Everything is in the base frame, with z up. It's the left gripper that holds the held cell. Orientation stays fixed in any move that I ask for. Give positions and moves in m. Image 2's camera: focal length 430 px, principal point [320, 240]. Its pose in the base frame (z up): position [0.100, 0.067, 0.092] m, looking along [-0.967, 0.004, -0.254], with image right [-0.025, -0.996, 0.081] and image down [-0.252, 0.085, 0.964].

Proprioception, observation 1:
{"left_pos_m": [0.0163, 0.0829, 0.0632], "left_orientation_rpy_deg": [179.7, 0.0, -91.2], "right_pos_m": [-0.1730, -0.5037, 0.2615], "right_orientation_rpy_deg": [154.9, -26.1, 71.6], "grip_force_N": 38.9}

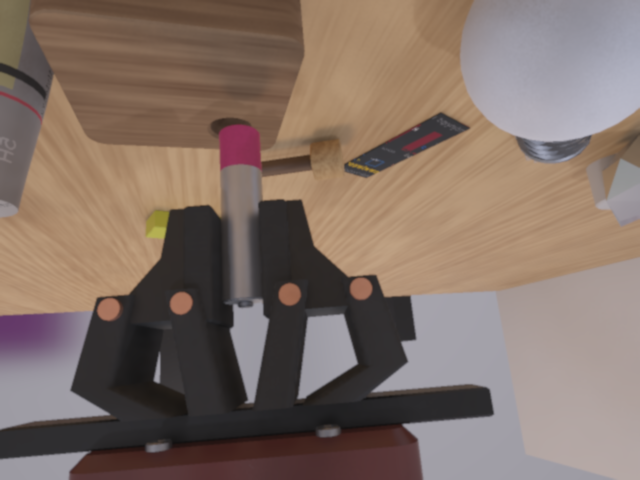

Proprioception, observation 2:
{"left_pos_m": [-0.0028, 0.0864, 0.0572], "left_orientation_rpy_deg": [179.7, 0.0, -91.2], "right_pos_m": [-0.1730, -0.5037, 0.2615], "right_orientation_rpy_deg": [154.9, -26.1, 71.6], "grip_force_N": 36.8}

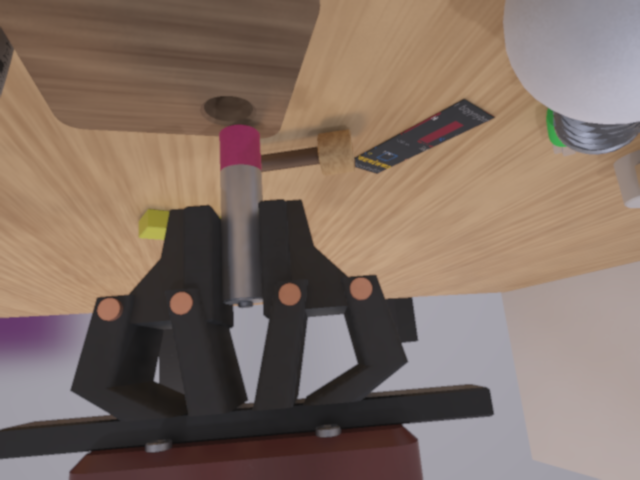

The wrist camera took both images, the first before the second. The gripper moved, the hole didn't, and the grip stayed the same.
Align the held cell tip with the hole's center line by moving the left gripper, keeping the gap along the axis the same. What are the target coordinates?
[0.0033, 0.0878, 0.0572]
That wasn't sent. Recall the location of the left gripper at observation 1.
[0.0163, 0.0829, 0.0632]
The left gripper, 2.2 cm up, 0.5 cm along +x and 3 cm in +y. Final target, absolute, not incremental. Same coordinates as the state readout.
[0.0022, 0.1164, 0.0792]
